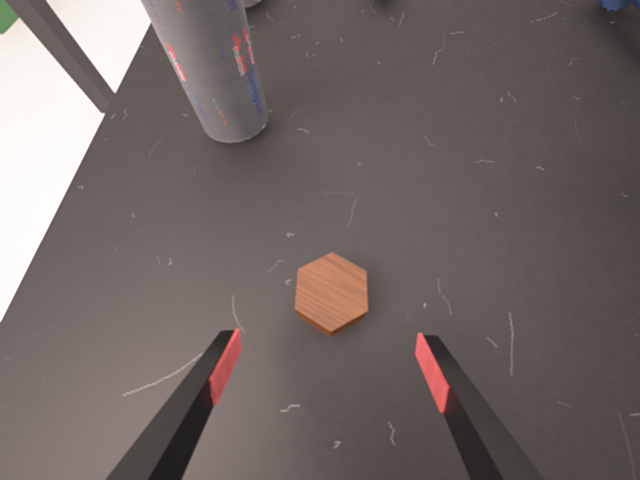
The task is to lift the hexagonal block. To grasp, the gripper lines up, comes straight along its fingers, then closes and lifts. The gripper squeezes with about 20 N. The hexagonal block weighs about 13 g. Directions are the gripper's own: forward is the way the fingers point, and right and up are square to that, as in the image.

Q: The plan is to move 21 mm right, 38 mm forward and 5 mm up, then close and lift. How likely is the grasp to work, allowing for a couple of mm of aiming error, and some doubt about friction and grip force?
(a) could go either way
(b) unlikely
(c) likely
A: a

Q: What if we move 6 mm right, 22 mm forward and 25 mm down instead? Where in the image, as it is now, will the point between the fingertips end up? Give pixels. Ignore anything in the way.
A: (339, 353)

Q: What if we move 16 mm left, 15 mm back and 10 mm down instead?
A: (284, 390)
